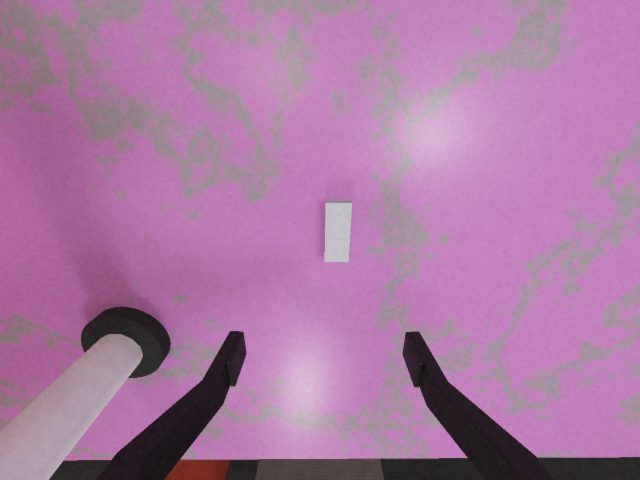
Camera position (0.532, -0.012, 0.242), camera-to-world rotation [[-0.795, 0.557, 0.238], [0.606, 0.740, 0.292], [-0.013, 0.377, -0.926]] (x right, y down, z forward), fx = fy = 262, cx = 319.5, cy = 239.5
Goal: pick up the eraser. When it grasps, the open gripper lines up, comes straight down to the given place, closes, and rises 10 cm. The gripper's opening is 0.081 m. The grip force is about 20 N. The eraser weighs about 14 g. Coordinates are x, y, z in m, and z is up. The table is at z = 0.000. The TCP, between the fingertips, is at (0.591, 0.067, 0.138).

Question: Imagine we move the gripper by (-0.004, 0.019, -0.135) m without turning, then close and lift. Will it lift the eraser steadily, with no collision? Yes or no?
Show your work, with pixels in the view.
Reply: Open fingertips: (298, 253) and (379, 253)
Their height above the table: 0.003 m
Way in: clear.
The fingers overlap it by 0.010 m from their tips.
Width at the pads: 0.023 m
Once gripped, the pads press on it head-on.
Weight: about 14 g
Center of mass: (337, 231), 0.025 m horizontally from the middle of where it's gripped
The pads can hold that.
Answer: Yes

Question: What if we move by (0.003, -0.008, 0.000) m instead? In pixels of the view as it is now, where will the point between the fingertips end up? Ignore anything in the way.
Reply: (310, 335)
